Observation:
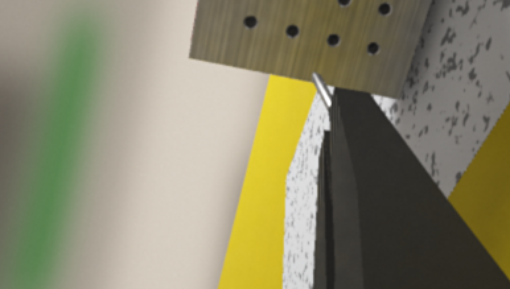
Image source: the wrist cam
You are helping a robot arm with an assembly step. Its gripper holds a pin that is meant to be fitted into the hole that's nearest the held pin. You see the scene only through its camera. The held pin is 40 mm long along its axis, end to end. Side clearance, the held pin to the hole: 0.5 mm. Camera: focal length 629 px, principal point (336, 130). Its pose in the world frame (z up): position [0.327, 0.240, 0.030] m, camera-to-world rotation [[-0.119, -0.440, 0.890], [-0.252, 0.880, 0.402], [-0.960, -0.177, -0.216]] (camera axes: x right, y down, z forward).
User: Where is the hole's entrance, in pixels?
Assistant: (292, 31)
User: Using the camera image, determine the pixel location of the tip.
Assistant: (313, 72)
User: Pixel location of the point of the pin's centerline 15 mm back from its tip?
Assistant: (324, 93)
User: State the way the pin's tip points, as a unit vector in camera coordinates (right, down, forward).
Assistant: [-0.23, -0.45, 0.86]
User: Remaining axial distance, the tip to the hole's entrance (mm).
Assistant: 40.2 mm
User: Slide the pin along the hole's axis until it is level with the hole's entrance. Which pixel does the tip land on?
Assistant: (303, 30)
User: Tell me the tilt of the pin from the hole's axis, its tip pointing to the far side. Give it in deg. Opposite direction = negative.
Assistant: -2
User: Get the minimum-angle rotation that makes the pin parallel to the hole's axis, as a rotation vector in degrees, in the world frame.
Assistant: [0, 6, -1]
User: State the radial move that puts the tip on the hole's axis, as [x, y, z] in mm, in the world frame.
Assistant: [0.0, 1.2, 3.4]
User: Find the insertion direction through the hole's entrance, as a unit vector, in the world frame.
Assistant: [1.00, 0.00, 0.00]
